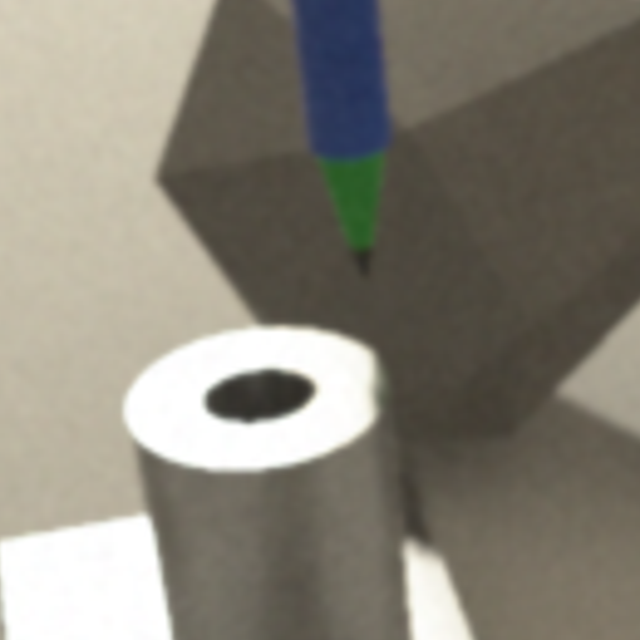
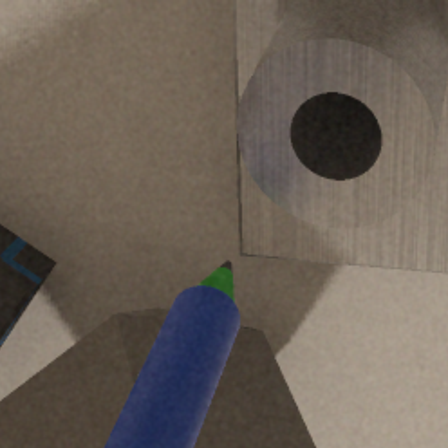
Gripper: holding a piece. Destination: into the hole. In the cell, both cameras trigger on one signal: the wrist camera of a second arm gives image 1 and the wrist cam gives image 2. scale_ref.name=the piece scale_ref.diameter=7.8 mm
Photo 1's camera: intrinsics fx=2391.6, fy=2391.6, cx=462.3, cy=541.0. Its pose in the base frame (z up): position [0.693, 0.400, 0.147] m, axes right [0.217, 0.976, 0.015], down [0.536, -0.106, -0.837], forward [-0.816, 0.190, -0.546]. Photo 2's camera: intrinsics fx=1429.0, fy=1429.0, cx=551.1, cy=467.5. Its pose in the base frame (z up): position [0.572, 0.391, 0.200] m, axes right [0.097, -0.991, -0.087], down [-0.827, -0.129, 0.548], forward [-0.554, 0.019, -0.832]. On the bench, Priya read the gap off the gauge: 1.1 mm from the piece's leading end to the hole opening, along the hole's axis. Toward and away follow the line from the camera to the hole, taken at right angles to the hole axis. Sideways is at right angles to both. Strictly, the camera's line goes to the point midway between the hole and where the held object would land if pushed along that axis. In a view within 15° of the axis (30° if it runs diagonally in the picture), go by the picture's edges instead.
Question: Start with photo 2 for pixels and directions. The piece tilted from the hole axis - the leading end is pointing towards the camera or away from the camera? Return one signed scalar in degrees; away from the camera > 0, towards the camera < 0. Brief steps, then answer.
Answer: If it were straight, the piece would be seen about 28° from end-on
It's seen about 28° from end-on
Its tail end leans 28 - 28 = 0°
Answer: 0
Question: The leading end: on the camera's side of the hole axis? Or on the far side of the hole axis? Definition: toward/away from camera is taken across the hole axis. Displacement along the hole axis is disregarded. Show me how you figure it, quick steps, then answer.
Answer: Photo 2: leading end at (228,263), hole at (336,137)
Photo 1: leading end at (364,275), hole at (259,395)
Let g be the gap along the axis, d the offset away from photo 2's camera, and s the offset to the right in photo 2
s ≈ -6.3 mm
In photo 2 it looks 18.9 mm out along the axis: 0.38 g + 0.92 d + 0.04 s = 18.9
In photo 1 it looks 10.0 mm out along the axis: 0.87 g + 0.48 d + 0.13 s = 10.0
Solving: g = 1.2 mm, d = 20.3 mm
Answer: far side
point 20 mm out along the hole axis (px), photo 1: (231,190)
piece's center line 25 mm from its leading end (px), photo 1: (337,26)
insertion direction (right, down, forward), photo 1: [0.07, 0.82, 0.56]
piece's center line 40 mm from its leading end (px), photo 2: (153,439)
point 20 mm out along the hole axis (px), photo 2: (312,206)
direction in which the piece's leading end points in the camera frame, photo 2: [0.00, -0.56, 0.83]
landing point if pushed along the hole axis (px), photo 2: (230,259)
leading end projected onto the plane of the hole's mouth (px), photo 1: (365,285)
